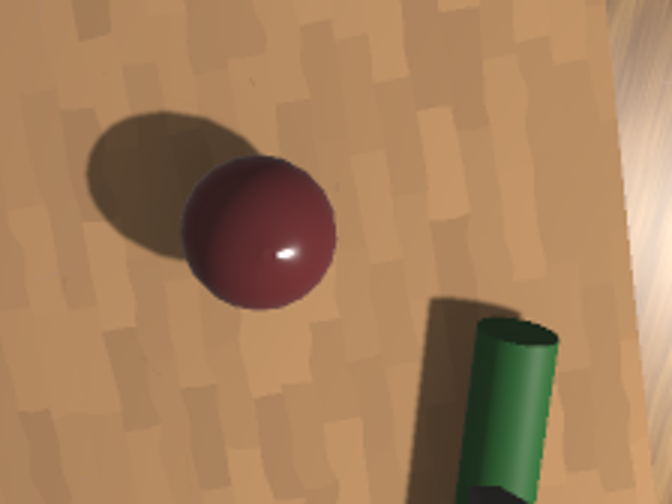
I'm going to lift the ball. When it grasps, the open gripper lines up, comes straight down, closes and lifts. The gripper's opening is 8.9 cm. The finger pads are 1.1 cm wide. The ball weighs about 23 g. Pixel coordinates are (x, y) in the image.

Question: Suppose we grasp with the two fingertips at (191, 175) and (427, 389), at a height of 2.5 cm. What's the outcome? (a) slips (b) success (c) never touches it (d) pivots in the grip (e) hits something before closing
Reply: b
